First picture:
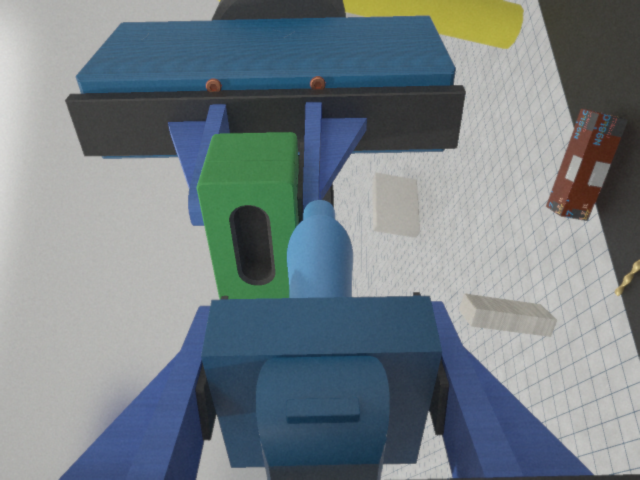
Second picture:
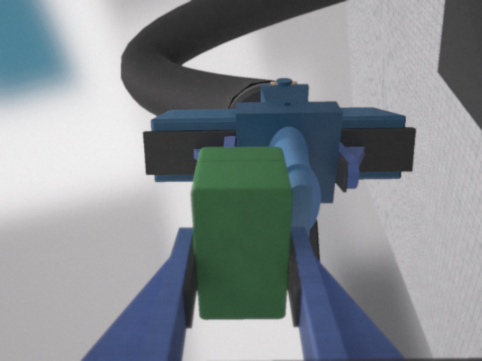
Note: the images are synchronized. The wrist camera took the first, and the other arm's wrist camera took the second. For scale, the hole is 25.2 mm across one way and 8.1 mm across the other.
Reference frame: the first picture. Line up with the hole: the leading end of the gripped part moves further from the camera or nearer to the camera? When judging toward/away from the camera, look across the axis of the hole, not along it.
further

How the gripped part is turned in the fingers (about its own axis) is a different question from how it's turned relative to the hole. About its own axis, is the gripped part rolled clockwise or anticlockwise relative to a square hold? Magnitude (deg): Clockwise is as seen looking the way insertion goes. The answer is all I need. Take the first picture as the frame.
0°

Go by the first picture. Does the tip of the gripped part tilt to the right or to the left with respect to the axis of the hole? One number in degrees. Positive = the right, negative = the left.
-1

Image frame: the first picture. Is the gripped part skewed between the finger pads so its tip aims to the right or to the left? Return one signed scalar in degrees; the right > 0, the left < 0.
0

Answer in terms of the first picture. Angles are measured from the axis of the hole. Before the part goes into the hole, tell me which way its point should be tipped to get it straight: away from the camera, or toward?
Away

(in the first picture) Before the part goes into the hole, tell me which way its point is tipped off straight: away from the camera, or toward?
Toward

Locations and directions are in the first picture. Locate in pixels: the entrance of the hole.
(253, 247)

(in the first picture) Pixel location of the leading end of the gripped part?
(319, 236)

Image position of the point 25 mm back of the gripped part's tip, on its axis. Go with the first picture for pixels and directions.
(321, 314)

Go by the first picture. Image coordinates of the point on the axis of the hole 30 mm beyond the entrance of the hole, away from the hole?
(240, 339)

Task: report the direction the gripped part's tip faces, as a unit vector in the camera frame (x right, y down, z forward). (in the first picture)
[-0.02, -0.67, 0.74]

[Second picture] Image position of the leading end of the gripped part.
(298, 218)

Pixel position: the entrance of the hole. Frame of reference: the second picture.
(241, 209)

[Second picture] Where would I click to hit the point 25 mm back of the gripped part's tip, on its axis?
(290, 177)

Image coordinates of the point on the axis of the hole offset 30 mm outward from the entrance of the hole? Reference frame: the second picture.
(241, 165)

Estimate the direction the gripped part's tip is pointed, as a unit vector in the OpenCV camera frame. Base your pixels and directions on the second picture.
[0.00, 0.49, -0.87]

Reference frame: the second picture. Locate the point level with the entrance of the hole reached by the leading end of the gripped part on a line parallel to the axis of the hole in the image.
(299, 219)

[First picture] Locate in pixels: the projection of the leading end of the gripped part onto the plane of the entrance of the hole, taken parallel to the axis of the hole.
(319, 234)

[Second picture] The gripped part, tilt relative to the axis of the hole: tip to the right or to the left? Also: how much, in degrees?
1° left
